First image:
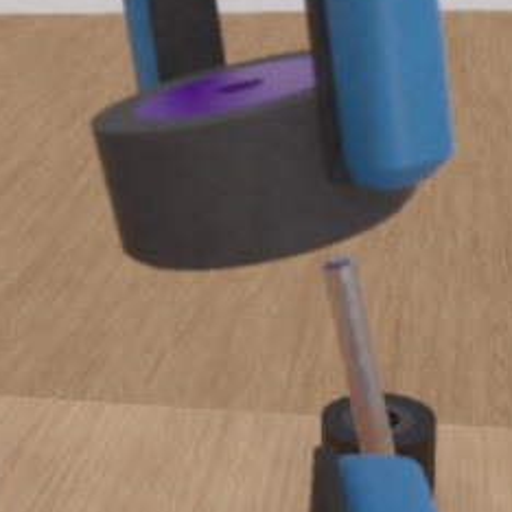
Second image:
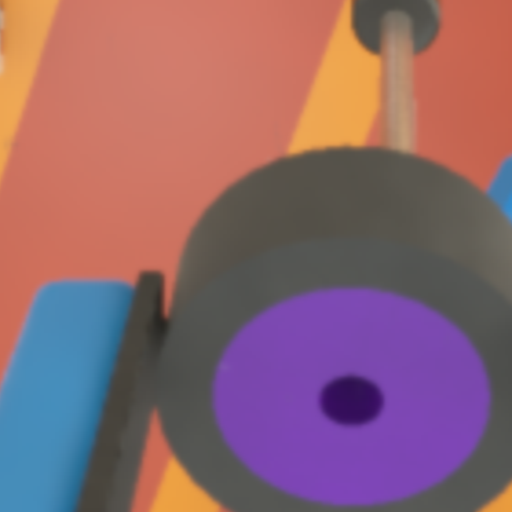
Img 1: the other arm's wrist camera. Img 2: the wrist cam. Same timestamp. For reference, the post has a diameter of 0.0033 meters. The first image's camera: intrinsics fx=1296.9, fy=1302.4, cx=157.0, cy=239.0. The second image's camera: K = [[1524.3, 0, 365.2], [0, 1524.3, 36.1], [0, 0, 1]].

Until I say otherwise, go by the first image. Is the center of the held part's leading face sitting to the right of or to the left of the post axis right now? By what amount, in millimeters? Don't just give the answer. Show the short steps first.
Leading end at [269, 218], post at [337, 258]
Gap along the axis ≈ 5.1 mm
Pushed straight on, it lands at [280, 268]
Its miss has a component of 57.8 px to the left
Scale that way ≈ 10.41 px/mm
Offset = 57.8 / 10.41 = 5.6 mm
Answer: 5.6 mm left
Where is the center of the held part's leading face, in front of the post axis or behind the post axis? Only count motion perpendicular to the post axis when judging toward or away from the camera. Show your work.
The first image: leading end at [269, 218], post at [337, 258]
The second image: leading end at [354, 293], post at [397, 212]
Let g be the gap along the axis, d the offset away from the first image's camera, and s the offset to the right in the first image
s ≈ -5.6 mm
In the first image it looks 5.1 mm out along the axis: 0.95 g + 0.31 d + 0.01 s = 5.1
In the second image it looks -3.5 mm across the axis (right is positive): -0.86 d + 0.51 s = -3.5
Solving: g = 5.2 mm, d = 0.7 mm
Answer: behind
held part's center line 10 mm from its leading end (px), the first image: [246, 118]
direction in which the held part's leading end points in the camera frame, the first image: [0.23, 0.93, 0.27]
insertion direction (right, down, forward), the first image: [0.23, 0.93, 0.27]
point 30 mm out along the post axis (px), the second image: [400, 469]
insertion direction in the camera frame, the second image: [0.01, -0.45, 0.89]
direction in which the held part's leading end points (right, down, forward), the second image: [0.01, -0.45, 0.89]
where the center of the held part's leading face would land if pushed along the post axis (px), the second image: [356, 256]
